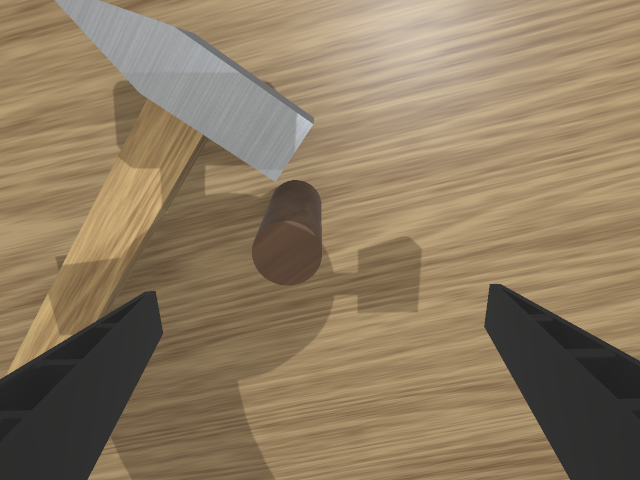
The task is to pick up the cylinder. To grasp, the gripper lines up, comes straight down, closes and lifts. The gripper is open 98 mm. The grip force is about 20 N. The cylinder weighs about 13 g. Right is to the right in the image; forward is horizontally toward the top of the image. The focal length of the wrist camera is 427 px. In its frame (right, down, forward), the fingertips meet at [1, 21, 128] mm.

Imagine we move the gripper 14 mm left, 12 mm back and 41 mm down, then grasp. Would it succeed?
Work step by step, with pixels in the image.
Open fingertips: [165, 286] and [410, 281]
Their height above the table: 26 mm
Way in: clear.
Between the pads: nothing. They close 7 mm to the side of it.
Answer: No.

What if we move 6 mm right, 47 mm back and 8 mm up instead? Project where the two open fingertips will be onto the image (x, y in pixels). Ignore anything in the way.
[188, 452] and [493, 446]

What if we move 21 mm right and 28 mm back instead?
[237, 388] and [541, 382]

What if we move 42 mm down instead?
[198, 257] and [448, 252]

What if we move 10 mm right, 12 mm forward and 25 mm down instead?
[208, 244] and [494, 238]

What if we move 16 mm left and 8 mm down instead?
[117, 299] and [426, 293]

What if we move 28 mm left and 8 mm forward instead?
[61, 290] and [395, 282]

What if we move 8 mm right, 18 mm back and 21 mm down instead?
[208, 324] and [480, 319]
